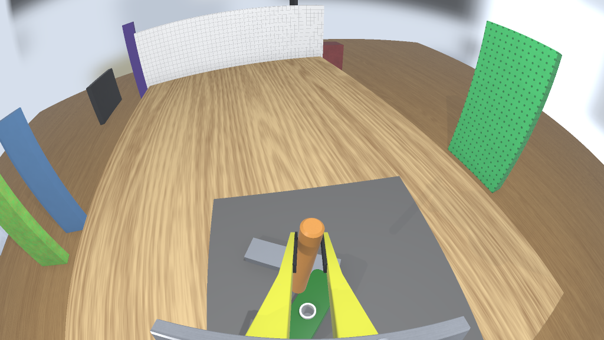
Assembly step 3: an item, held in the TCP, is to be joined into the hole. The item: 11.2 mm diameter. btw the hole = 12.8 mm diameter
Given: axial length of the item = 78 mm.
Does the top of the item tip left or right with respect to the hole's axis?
Right
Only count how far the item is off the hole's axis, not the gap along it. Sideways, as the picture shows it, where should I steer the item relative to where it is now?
Further right
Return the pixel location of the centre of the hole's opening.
(307, 310)
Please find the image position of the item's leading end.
(297, 286)
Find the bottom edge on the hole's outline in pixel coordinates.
(307, 316)
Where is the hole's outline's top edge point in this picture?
(307, 304)
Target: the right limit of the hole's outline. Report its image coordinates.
(314, 310)
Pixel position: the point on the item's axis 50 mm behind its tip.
(305, 255)
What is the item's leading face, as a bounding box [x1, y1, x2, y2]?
[291, 281, 304, 292]
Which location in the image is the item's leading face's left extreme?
(291, 286)
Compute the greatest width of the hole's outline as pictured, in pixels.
13 px
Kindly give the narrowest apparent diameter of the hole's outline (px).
12 px
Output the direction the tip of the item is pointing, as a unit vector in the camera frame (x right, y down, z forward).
[-0.11, 0.75, 0.66]
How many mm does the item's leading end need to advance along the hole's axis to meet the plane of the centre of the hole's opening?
Can't tell exactly from nearly end-on: about 62 to 88 mm. A look from the side would help.
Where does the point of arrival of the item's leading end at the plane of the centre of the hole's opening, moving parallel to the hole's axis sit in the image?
(299, 311)
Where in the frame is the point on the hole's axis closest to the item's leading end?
(309, 284)
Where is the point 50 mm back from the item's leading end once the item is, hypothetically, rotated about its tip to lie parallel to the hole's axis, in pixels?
(295, 255)
